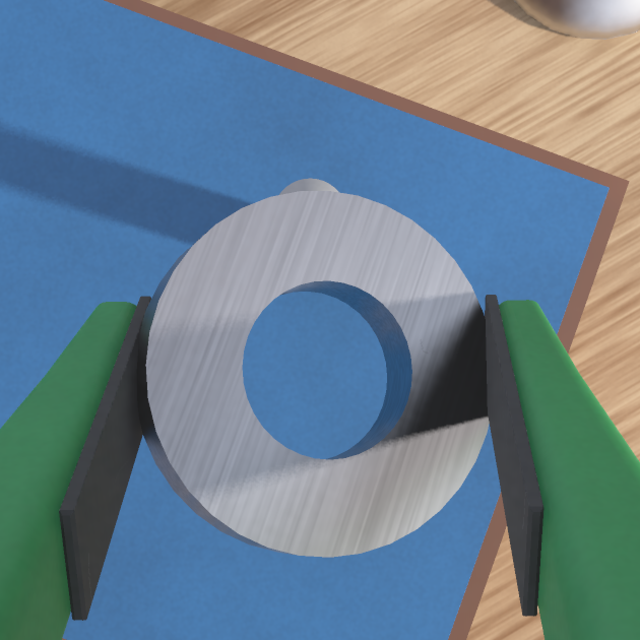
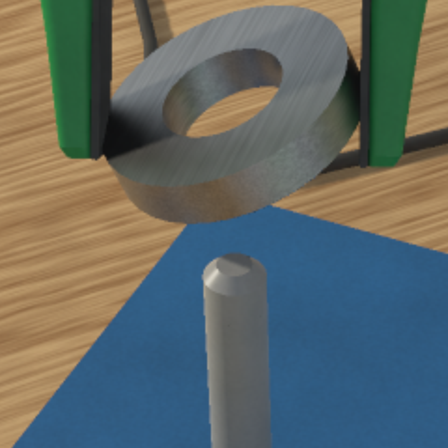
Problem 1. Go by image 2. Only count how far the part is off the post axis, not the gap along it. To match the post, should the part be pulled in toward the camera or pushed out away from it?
Pulled in
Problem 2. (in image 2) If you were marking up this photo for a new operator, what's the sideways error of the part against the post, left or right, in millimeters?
Right, 2 mm
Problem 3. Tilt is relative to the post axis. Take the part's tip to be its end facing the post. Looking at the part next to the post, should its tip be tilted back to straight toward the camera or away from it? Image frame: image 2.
Its tip should be tilted back toward the camera.
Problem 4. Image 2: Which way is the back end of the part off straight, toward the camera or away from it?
Toward the camera, by 2°.
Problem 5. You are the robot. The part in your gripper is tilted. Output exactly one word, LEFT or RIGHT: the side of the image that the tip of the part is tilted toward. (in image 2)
RIGHT
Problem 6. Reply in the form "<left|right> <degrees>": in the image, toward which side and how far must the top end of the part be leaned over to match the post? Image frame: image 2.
right 20
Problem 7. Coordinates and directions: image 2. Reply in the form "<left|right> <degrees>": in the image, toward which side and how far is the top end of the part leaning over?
left 20
